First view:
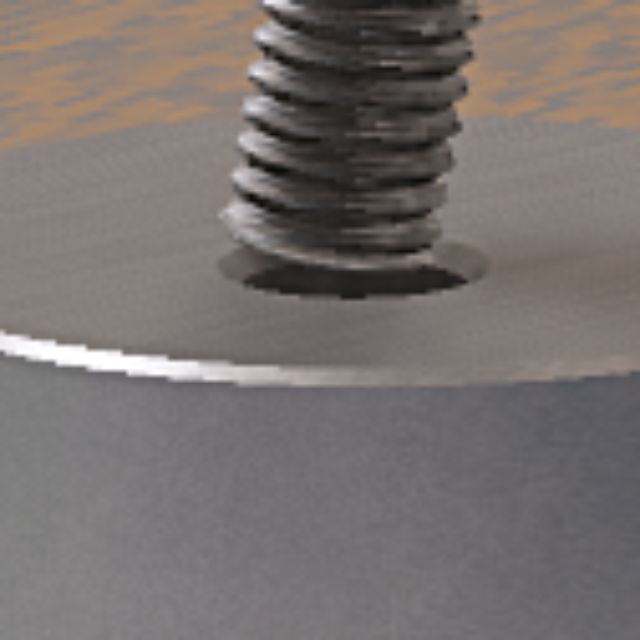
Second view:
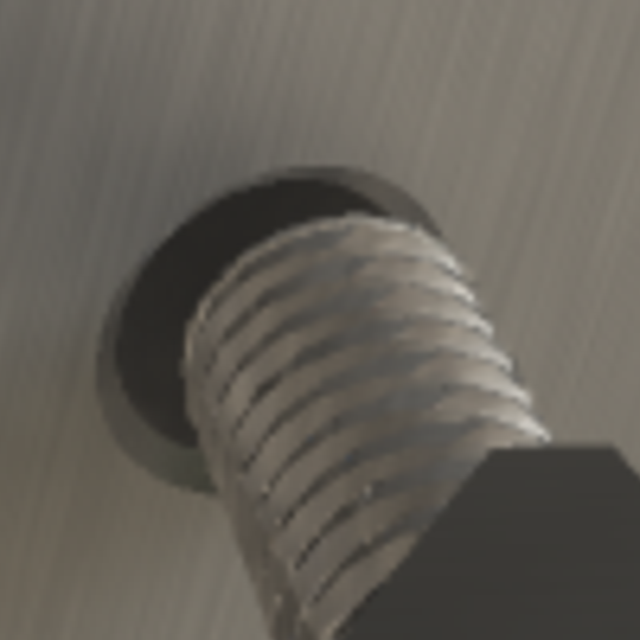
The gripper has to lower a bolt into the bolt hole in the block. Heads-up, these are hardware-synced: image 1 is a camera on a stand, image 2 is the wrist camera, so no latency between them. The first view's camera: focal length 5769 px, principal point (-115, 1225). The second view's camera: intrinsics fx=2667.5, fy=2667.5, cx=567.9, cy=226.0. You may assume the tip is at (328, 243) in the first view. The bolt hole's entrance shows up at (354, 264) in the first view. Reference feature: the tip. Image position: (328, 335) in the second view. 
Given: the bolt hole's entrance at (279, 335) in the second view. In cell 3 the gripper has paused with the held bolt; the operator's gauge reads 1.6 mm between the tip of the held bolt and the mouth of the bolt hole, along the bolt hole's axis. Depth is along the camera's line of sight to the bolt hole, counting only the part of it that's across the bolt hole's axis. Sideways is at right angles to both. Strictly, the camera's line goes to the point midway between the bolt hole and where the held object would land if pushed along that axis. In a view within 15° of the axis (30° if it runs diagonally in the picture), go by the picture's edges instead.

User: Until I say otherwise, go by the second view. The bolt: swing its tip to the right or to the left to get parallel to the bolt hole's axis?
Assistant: Left
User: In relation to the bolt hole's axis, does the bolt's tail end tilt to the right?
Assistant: No
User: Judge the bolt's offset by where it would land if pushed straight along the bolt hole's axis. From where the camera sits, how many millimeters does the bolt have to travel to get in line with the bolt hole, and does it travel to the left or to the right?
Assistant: 2 mm, to the left
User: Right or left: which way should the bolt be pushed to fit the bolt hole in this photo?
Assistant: It should be pushed to the left.
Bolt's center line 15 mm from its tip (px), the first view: (357, 77)
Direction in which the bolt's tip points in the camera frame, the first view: [-0.14, 0.90, 0.41]
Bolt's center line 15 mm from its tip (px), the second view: (395, 487)
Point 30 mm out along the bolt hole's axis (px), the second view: (489, 614)
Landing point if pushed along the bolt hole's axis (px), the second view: (318, 321)
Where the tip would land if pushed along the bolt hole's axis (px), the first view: (327, 261)
